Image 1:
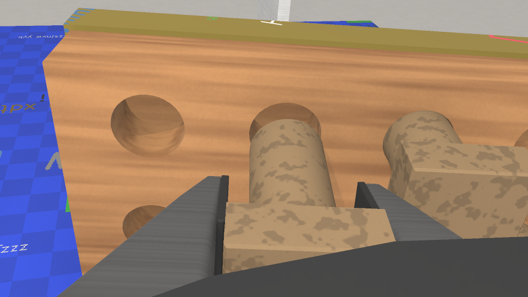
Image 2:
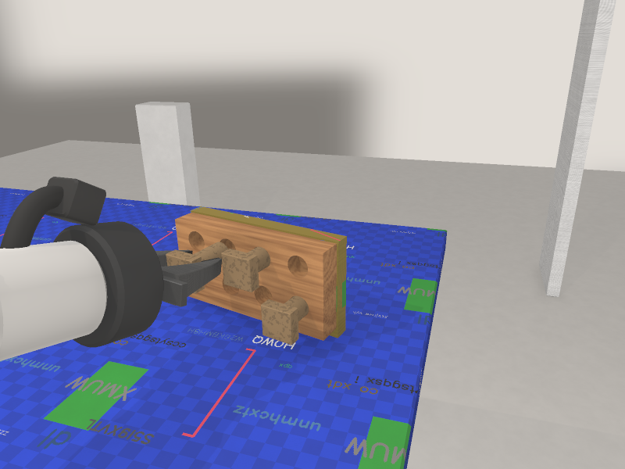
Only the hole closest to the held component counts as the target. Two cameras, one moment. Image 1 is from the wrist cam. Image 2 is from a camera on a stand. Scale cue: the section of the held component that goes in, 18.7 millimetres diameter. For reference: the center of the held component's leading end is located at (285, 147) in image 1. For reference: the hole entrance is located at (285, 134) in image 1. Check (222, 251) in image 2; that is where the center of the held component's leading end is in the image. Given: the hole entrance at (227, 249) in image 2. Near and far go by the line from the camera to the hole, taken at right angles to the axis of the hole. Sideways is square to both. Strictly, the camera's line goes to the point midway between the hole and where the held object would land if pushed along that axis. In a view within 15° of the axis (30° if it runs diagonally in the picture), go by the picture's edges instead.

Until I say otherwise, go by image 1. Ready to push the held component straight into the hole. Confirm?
Yes. It's lined up and straight, so push it straight in.
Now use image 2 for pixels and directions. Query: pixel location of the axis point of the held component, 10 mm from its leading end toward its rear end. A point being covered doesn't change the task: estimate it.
(214, 255)
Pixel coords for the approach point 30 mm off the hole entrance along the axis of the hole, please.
(203, 261)
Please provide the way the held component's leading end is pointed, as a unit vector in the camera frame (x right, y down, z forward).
[0.52, -0.32, 0.79]
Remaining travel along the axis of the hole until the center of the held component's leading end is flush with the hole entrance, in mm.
6.5 mm
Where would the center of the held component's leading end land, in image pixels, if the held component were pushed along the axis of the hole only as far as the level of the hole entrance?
(227, 249)
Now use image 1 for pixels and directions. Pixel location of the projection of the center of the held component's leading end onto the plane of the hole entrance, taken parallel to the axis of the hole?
(284, 134)
